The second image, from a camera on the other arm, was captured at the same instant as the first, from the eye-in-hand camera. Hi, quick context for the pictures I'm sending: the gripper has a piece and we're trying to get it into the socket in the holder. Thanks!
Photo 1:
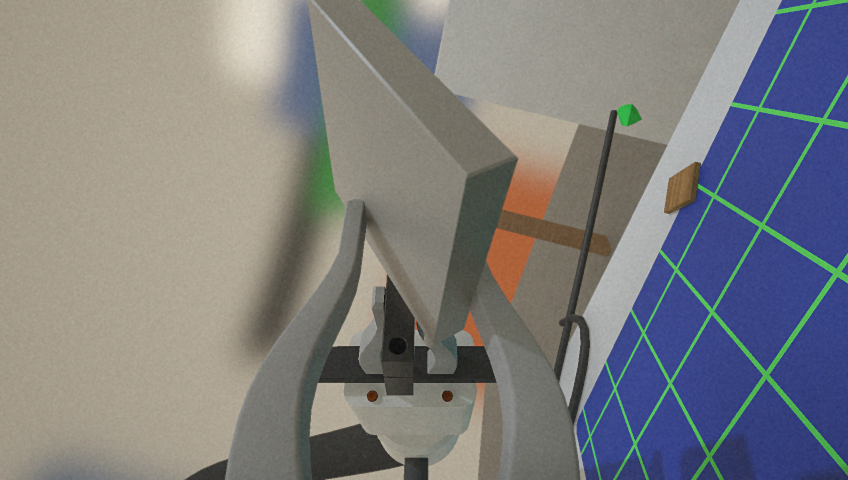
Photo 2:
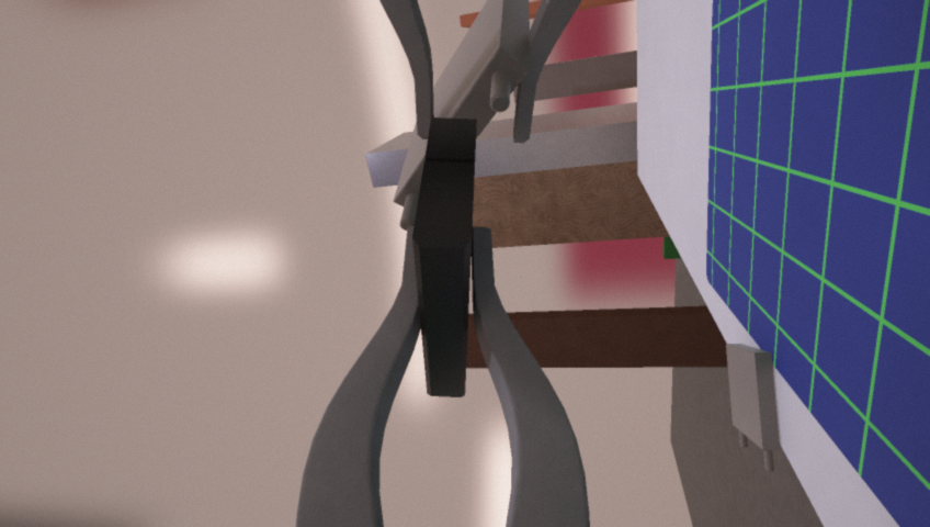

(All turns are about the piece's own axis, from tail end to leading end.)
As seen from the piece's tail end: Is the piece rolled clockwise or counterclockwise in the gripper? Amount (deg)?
31 deg counterclockwise
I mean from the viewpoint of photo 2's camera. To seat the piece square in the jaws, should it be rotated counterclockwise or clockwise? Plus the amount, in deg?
31 deg counterclockwise
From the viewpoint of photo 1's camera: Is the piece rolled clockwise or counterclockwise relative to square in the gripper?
Counterclockwise
